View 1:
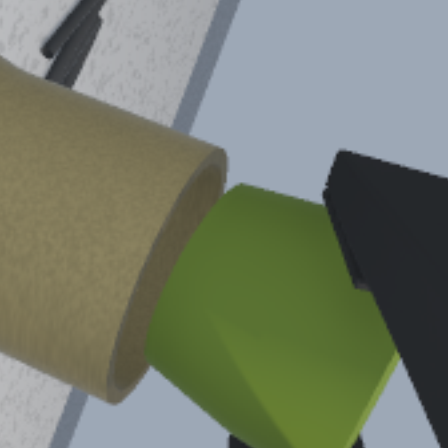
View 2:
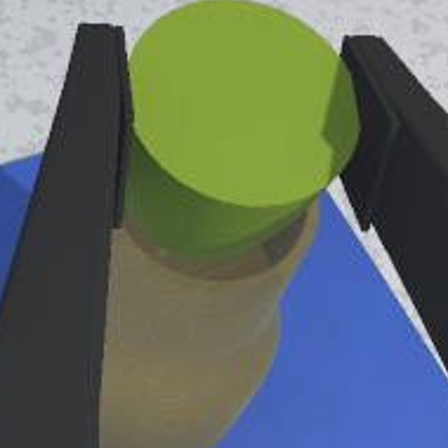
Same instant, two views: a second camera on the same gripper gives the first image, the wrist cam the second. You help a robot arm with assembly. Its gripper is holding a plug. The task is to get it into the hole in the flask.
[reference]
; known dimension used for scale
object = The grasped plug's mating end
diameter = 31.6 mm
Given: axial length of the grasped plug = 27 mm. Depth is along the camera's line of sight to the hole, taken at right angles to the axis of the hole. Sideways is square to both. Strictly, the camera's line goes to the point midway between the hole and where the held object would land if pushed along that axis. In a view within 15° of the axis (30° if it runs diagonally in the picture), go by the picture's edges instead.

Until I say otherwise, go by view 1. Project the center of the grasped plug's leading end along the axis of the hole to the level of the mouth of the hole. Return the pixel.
(173, 263)

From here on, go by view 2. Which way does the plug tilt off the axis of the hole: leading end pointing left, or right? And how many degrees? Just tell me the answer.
Left, 4.3°

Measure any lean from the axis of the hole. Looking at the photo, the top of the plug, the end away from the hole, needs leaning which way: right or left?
left

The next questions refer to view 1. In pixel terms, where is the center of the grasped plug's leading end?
(199, 274)

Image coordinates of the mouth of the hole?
(170, 278)

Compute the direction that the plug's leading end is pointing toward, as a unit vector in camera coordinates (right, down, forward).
[-0.84, -0.43, 0.32]

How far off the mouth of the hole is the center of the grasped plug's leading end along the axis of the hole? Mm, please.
3.6 mm

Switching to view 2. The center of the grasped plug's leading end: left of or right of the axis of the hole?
Left

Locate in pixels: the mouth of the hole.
(212, 193)

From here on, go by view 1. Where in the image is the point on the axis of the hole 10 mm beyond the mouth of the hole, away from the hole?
(240, 307)

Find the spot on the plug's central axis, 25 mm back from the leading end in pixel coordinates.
(372, 365)

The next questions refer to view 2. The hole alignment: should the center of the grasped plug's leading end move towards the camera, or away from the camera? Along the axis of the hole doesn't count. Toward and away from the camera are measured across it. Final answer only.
Away

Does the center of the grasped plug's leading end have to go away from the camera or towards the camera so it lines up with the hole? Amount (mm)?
Away, 1.6 mm

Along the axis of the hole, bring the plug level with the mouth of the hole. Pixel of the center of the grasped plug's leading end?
(198, 197)

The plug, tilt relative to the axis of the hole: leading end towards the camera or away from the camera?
Away

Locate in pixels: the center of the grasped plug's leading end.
(201, 185)

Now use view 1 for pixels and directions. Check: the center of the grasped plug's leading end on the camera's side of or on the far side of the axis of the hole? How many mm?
Camera's side, 1.8 mm

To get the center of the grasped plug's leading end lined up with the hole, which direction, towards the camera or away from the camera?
Away
